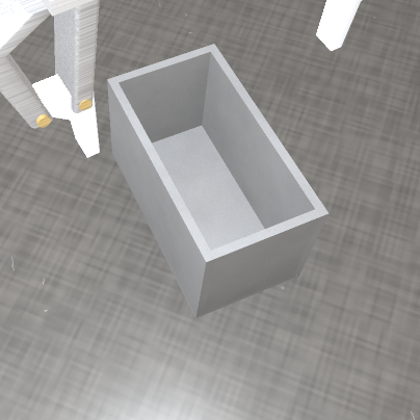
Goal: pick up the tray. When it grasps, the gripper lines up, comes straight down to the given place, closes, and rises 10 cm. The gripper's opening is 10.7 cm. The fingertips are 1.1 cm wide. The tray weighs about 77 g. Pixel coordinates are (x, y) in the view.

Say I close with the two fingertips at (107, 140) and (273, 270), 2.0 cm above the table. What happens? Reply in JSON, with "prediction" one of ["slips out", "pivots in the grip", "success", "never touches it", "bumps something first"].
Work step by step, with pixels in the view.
Way in: a finger hits the tray at (303, 224).
Answer: {"prediction": "bumps something first"}
